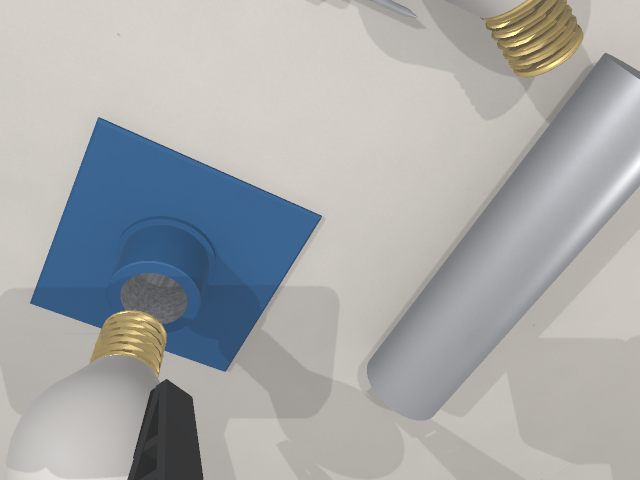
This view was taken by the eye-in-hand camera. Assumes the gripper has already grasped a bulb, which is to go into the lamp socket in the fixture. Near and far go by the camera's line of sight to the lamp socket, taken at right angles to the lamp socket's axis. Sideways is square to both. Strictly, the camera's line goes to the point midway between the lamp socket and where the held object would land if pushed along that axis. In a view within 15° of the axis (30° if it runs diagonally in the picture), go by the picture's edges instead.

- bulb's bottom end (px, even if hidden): (134, 333)
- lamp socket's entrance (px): (153, 299)
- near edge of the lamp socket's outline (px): (161, 274)
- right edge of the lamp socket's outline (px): (186, 308)
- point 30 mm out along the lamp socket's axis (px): (129, 380)
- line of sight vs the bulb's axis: 43 degrees
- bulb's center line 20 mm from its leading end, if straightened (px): (115, 391)
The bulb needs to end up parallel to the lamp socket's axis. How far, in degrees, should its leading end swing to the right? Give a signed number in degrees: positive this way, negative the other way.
2
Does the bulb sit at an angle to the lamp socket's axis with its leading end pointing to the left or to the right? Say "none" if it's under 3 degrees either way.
none
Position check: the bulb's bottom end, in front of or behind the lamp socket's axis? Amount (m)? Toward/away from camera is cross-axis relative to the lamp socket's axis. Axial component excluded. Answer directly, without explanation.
behind, 0.0028 m
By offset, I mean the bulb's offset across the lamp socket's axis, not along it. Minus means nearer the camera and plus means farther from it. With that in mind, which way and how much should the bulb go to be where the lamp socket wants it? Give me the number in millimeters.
-2.8 mm
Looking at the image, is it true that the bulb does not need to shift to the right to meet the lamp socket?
No
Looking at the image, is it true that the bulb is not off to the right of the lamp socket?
Yes
